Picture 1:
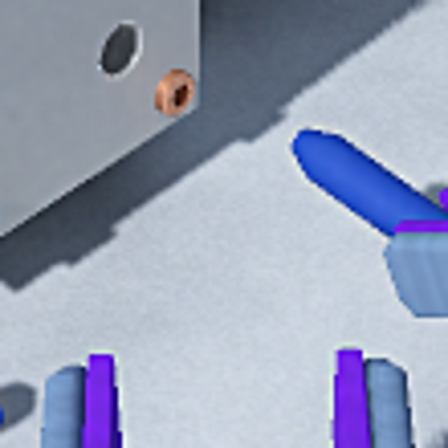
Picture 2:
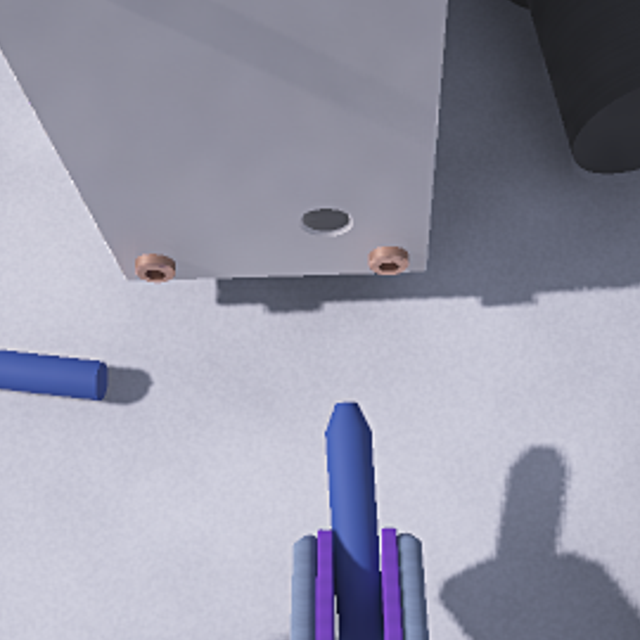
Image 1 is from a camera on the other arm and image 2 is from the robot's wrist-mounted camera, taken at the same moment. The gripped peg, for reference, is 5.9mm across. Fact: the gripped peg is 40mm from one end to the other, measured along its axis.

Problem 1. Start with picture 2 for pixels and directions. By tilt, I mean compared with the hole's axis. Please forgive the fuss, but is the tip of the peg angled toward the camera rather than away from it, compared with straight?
Yes
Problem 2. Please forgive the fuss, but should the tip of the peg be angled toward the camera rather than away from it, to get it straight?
No
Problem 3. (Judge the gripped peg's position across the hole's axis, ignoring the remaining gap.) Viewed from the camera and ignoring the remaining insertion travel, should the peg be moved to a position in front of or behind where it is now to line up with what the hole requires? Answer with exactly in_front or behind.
in_front
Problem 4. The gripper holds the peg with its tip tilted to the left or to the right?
The tip is tilted to the left.
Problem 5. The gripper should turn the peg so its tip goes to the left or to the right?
So the tip goes to the right.
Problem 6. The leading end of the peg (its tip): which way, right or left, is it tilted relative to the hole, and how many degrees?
Left, 3°
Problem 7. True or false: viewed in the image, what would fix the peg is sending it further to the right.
False
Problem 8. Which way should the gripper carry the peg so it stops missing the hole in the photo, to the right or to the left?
It should carry it to the left.
